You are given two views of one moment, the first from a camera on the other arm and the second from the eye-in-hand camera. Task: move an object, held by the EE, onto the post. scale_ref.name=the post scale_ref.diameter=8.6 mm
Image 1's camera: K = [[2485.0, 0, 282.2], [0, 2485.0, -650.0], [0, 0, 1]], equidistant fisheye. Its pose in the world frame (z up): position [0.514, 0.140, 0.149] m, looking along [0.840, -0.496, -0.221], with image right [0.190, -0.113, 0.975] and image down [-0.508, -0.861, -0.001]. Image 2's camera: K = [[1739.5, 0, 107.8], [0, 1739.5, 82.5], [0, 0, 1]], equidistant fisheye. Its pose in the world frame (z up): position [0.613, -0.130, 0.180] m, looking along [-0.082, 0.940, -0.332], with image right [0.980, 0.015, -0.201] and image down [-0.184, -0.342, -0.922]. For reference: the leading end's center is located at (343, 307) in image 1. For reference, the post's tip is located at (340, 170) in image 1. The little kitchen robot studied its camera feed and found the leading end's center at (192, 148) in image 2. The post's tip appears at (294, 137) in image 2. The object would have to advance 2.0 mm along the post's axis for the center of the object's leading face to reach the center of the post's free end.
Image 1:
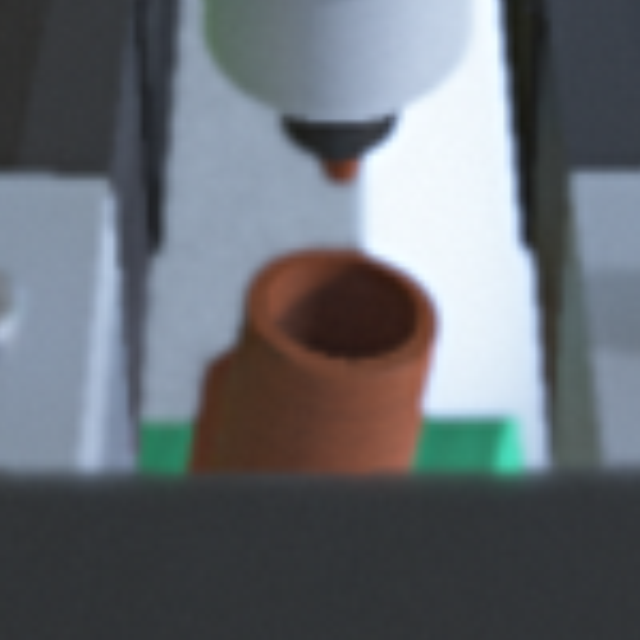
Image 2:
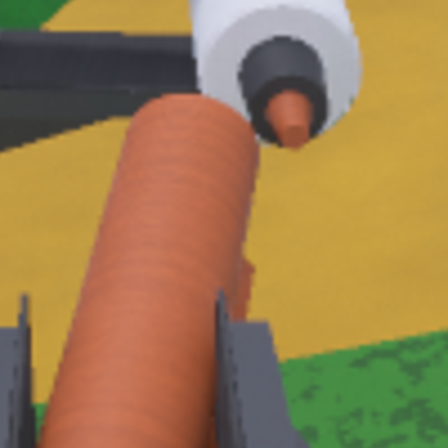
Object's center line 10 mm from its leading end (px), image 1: (321, 419)
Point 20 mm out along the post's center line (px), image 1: (341, 352)
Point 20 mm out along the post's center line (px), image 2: (318, 247)
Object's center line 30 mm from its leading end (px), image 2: (140, 372)
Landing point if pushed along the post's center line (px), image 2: (191, 138)
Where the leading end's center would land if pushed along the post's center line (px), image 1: (343, 288)

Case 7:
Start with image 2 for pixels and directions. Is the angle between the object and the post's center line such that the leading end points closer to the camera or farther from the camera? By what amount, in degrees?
Closer, 7°

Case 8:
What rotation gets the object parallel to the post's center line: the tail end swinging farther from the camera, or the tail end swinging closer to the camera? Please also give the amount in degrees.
Closer, 7°

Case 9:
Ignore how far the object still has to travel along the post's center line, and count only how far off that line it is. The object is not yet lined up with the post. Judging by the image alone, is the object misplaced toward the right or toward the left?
Toward the left
